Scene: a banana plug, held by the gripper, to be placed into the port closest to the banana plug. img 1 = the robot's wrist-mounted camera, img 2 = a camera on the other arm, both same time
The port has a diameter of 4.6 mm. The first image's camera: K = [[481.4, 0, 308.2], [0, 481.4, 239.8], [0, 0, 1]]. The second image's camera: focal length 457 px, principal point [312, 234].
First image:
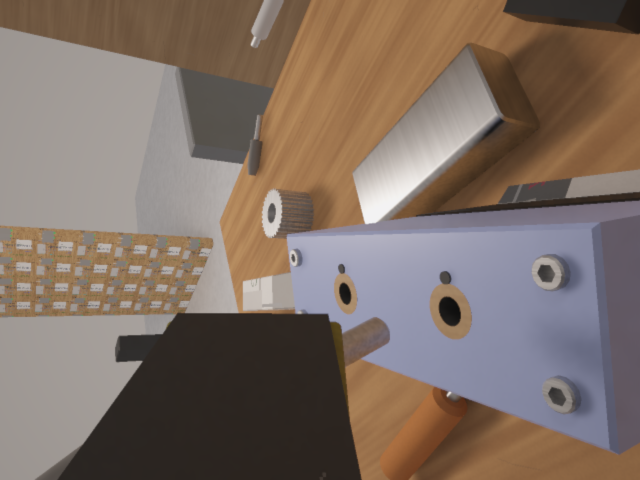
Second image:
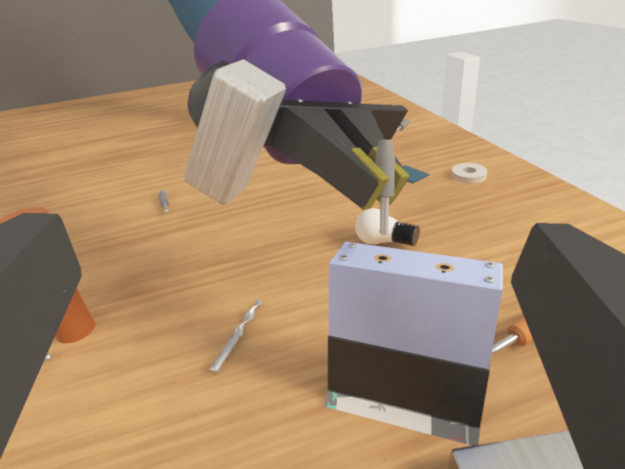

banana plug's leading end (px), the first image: [382, 329]
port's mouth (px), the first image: [449, 311]
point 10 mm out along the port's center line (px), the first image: [396, 325]
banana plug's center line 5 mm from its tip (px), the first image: [355, 343]
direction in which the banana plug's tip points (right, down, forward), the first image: [0.80, -0.30, 0.51]
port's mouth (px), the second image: [382, 258]
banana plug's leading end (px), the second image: [383, 233]
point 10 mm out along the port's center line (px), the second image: [383, 238]
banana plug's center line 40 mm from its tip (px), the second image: [385, 146]
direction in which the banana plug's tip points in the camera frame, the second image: [0.02, 0.98, 0.21]
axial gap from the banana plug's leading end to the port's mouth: 12.5 mm
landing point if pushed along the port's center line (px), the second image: [382, 258]
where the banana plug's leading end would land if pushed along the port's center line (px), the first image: [449, 311]

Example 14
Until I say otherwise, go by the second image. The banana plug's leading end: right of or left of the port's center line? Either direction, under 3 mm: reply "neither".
neither

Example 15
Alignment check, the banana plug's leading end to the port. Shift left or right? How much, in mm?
0.0 mm

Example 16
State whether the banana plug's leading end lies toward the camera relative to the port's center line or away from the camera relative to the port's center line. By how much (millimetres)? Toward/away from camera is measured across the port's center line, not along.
0.0 mm

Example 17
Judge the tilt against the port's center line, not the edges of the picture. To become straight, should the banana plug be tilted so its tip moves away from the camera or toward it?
It should be tilted so its tip moves away from the camera.

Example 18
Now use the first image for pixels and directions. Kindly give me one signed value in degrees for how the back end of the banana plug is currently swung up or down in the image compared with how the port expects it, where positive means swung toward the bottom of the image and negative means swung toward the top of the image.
+10.6°

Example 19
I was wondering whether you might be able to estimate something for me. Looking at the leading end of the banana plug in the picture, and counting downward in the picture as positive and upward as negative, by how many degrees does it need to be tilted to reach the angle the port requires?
+10.6°
